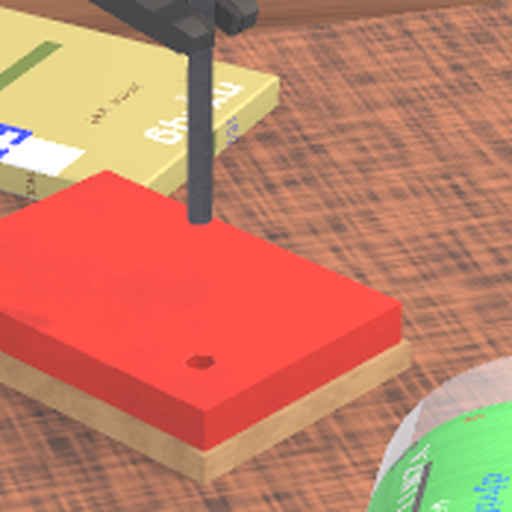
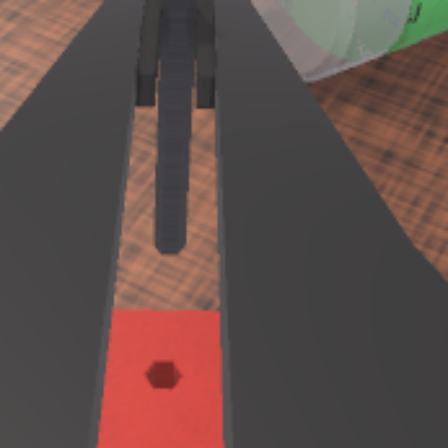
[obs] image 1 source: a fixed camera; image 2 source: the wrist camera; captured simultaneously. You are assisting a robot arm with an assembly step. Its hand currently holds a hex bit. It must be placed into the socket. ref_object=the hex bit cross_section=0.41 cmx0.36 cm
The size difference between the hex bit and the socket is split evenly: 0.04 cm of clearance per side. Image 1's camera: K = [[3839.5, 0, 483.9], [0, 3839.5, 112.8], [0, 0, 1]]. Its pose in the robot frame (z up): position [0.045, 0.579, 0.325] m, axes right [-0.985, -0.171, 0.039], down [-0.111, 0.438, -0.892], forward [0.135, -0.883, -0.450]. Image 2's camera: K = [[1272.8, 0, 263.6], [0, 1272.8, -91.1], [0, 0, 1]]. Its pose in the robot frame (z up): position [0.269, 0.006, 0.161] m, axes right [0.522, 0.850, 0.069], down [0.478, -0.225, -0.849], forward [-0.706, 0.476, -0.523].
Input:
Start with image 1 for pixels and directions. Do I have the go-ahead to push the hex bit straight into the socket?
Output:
Yes. It's lined up and straight, so push it straight in.
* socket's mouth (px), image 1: x=199, y=360
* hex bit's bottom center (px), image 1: x=199, y=220
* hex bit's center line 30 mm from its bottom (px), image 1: x=200, y=48
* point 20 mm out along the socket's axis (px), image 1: x=200, y=251
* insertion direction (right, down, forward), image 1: [-0.04, 0.89, 0.45]
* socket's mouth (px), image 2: x=164, y=374
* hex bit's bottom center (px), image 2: x=169, y=246
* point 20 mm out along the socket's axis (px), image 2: x=168, y=274
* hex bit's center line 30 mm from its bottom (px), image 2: x=176, y=63
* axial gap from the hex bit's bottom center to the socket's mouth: 25.4 mm
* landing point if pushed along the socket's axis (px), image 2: x=164, y=375
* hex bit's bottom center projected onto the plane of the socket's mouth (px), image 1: x=198, y=360
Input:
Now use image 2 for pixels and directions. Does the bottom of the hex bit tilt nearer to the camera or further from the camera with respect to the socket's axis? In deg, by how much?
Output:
0°
